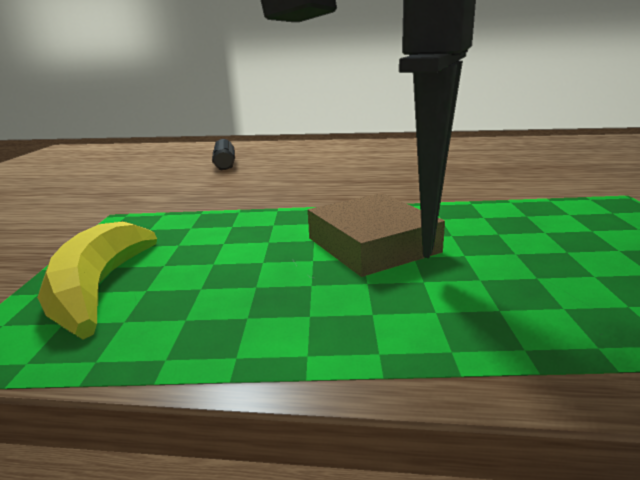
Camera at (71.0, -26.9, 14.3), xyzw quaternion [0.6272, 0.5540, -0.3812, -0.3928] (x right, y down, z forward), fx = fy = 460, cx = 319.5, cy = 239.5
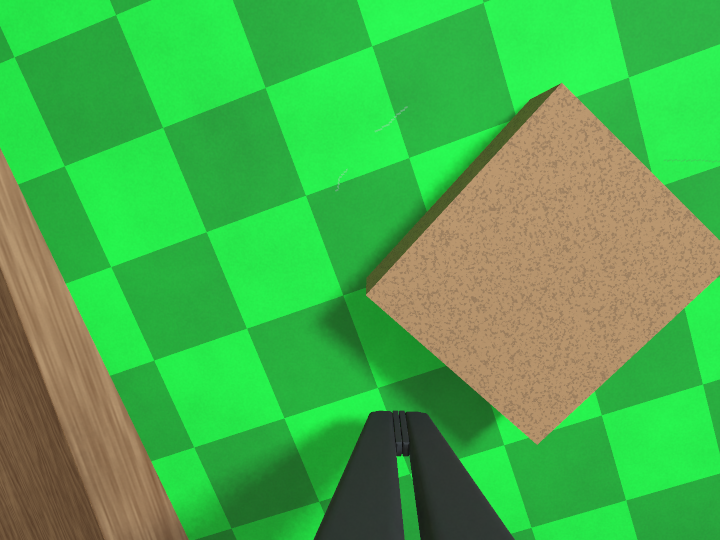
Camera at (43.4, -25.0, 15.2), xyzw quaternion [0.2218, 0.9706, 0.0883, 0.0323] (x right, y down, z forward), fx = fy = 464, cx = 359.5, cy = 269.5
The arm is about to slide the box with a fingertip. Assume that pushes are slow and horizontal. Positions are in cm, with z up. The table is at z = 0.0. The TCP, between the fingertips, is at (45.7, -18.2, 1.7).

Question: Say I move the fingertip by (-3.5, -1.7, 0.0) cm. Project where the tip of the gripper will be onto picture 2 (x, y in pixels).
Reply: (481, 323)

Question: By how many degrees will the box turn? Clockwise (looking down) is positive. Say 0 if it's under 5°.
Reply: 0

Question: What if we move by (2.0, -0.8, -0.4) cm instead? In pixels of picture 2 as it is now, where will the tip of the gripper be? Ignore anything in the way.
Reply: (331, 414)

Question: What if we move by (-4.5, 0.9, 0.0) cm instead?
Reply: (545, 382)

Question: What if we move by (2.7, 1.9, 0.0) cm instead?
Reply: (349, 497)

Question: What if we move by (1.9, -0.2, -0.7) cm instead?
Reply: (341, 423)
